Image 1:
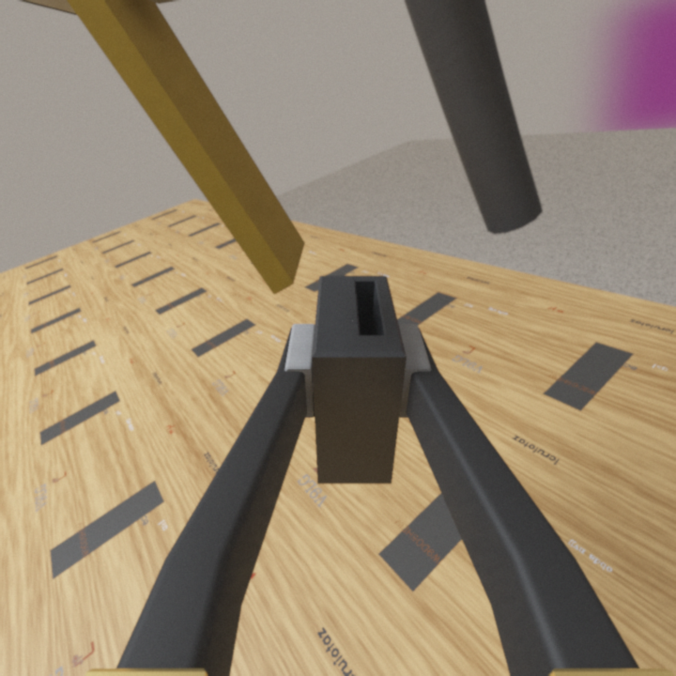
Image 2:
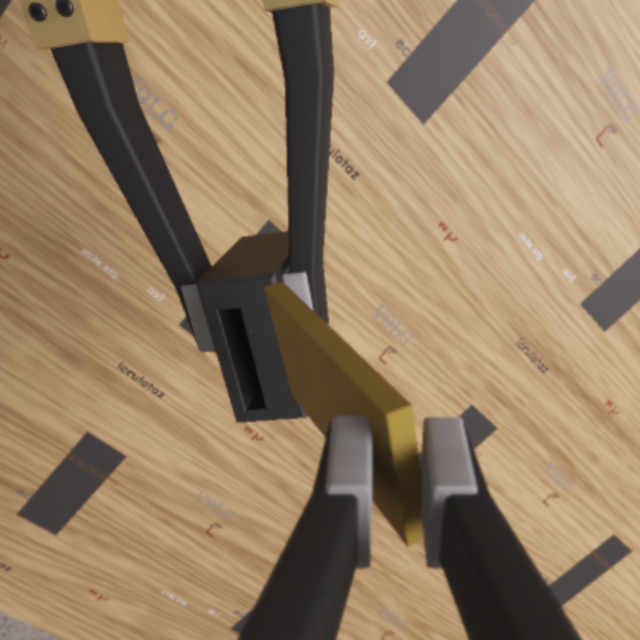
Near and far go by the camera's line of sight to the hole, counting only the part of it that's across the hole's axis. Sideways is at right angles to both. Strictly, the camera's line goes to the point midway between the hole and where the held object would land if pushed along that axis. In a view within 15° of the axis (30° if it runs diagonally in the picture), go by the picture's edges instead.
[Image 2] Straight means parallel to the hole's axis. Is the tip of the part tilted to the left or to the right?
The tip is tilted to the left.

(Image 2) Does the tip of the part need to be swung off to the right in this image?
Yes.

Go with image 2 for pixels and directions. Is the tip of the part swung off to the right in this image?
No.

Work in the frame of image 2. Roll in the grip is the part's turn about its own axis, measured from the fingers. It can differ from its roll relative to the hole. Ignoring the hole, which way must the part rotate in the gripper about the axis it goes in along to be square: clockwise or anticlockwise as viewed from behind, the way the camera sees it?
clockwise

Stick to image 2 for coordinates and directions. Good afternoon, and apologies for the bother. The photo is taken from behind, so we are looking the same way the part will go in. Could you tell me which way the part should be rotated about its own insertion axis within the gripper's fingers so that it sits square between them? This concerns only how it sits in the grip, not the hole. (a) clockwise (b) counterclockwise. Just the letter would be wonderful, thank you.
a

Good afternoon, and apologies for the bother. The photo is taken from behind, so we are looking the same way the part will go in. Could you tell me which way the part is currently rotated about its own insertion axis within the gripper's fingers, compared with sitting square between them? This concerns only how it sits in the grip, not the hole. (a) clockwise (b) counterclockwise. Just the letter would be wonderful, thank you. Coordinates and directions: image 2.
b

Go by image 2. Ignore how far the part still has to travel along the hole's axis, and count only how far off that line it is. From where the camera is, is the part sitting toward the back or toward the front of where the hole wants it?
front

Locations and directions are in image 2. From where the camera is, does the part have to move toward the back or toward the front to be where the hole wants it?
back

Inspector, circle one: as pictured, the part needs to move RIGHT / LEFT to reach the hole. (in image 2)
Left
